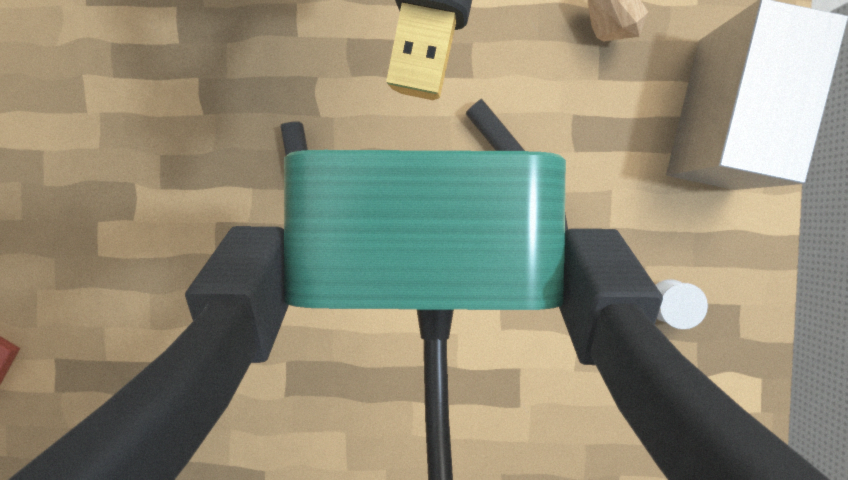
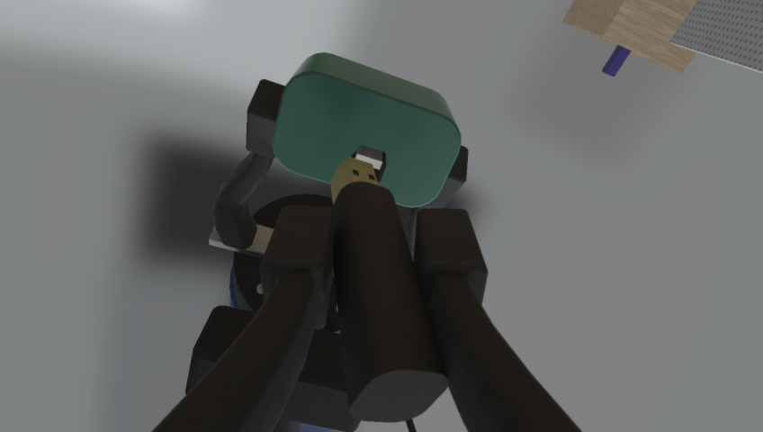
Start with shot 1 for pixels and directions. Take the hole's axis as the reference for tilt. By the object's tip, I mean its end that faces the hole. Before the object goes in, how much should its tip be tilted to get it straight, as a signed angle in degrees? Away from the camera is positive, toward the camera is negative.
-6°
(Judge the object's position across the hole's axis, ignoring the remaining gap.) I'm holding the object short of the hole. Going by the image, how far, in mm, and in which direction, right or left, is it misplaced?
3 mm, left
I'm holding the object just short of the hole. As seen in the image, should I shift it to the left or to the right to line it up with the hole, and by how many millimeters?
To the right, 3 mm
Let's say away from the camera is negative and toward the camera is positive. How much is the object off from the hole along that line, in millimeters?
-1 mm
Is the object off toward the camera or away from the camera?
away from the camera
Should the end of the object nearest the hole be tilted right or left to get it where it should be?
right
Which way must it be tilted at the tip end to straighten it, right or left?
right
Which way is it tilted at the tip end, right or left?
left
